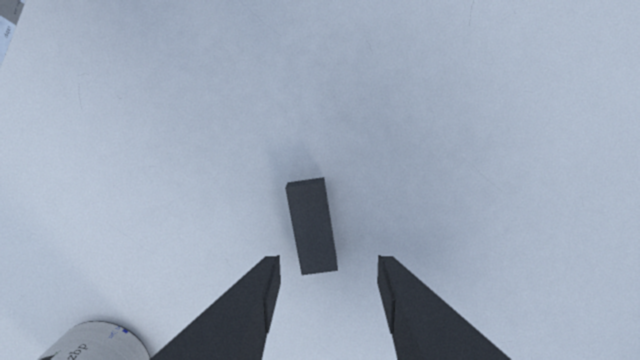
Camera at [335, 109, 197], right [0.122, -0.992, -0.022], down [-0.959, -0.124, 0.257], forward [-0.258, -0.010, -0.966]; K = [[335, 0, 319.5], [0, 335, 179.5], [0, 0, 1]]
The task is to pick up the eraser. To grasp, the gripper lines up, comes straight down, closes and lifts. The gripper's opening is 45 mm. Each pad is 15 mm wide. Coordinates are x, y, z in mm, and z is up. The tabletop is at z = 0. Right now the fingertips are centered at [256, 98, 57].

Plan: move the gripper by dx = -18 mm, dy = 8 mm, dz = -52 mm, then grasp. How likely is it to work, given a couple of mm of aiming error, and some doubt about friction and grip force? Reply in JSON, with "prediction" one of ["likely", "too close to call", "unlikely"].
{"prediction": "likely"}
